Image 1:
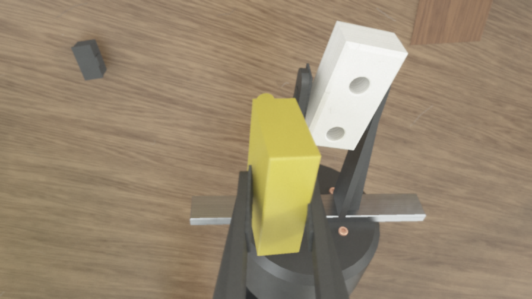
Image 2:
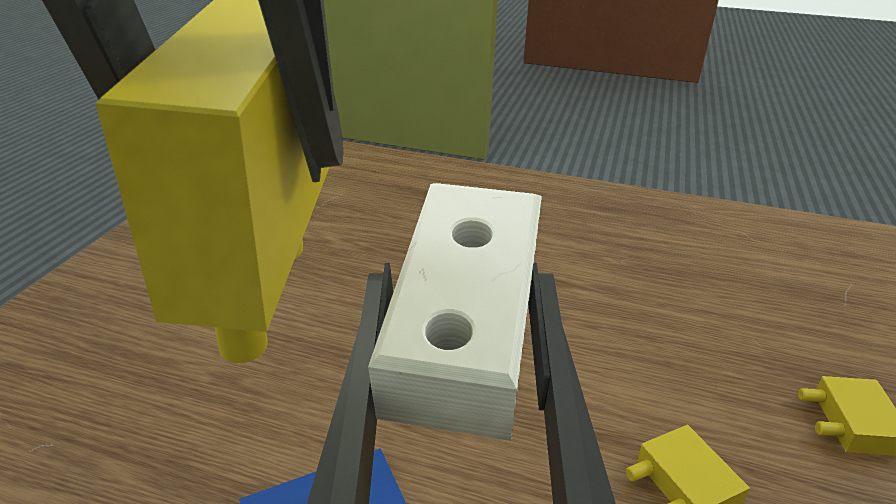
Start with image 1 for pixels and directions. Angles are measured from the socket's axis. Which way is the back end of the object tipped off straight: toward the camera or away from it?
The back end is tipped toward the camera.

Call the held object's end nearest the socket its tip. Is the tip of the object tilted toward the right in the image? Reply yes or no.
no

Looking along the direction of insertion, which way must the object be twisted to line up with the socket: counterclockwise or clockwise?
clockwise

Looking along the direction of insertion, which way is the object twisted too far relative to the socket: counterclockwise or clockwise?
counterclockwise

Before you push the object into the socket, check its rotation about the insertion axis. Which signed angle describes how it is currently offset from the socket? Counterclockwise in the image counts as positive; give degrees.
+8°

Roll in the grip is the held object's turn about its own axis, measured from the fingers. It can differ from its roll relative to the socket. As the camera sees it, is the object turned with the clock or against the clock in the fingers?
with

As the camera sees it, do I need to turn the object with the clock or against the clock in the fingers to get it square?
against

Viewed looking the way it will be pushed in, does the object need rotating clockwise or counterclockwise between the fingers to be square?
counterclockwise

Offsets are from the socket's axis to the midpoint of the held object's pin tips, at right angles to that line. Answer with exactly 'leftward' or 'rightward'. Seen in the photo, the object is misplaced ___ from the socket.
leftward

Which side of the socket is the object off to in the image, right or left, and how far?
Left, 32.1 mm

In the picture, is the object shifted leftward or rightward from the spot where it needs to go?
It's shifted leftward.
